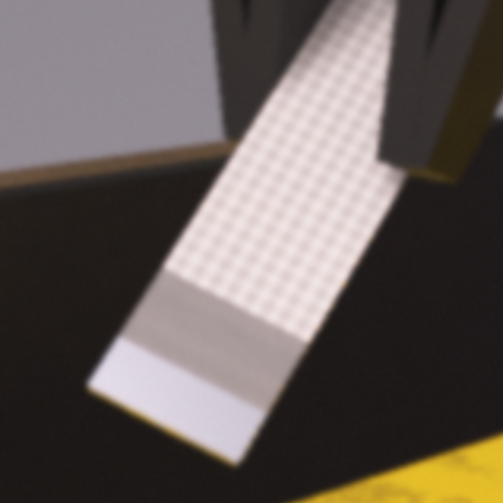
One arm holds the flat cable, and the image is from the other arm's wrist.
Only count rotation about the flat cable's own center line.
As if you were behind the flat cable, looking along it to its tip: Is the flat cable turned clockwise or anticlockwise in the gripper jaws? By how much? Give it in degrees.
27° anticlockwise
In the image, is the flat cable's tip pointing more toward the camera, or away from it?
Toward
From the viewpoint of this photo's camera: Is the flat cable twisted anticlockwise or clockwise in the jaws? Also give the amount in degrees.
27° clockwise
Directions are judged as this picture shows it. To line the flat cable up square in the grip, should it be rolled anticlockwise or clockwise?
Anticlockwise
